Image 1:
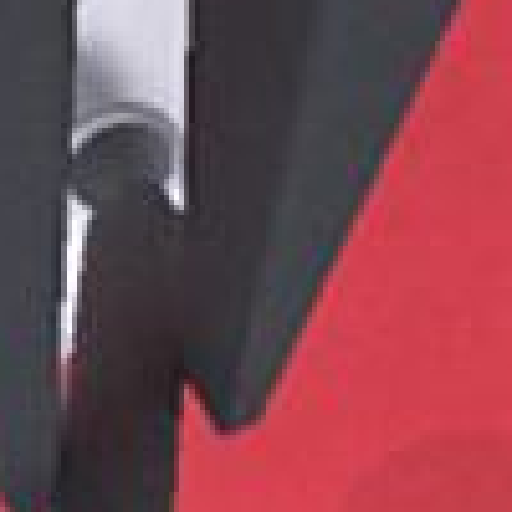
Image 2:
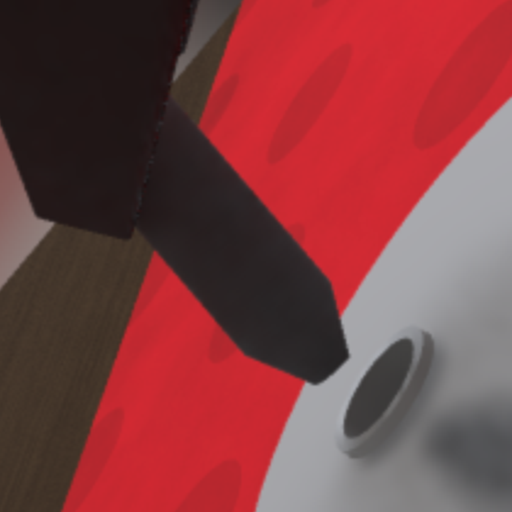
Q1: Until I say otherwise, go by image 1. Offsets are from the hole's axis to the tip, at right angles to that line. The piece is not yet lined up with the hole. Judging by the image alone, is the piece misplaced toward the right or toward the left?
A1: Toward the right
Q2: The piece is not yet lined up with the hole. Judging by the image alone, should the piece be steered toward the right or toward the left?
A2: Toward the left
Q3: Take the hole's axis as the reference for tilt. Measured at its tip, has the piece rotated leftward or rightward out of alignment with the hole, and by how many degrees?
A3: Rightward, 18°
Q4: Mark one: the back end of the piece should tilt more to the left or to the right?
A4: right
